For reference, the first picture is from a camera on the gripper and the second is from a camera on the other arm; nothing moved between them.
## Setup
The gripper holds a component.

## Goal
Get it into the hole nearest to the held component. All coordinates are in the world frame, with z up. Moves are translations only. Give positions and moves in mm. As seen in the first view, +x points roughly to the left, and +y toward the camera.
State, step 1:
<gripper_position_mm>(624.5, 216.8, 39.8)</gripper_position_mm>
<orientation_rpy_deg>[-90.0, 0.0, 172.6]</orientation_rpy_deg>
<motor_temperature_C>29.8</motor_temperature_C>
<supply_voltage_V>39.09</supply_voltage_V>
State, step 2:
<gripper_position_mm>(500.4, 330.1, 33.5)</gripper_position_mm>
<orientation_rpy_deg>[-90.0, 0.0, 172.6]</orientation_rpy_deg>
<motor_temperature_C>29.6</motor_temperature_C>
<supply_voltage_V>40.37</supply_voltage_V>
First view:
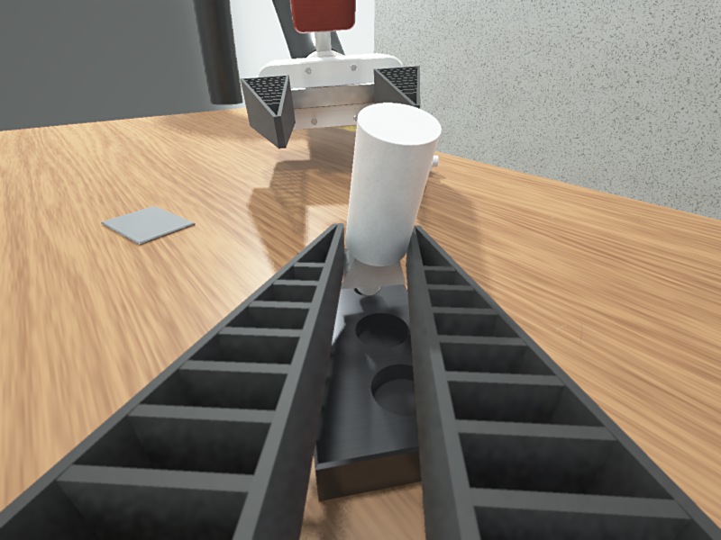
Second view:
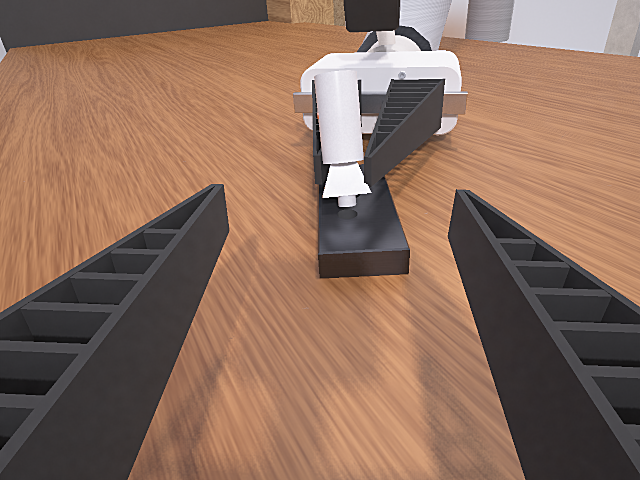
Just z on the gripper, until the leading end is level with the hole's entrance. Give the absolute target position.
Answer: (500.4, 330.1, 30.5)
